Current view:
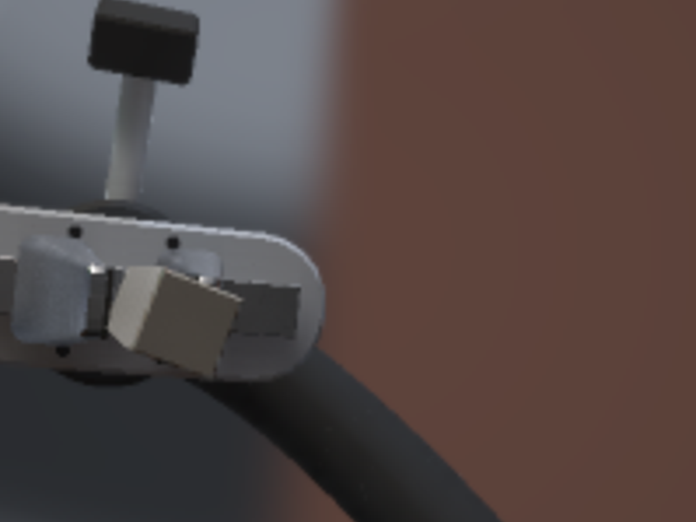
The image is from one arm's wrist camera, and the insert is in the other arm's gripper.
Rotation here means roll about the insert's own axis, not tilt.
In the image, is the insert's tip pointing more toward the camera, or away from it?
toward

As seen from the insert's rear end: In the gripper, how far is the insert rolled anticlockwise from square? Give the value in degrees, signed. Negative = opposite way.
+16

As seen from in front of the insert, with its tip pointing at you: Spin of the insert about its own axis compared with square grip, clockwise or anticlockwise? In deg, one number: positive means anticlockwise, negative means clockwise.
-16

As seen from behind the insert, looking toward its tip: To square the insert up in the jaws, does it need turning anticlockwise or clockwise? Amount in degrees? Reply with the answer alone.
16° clockwise
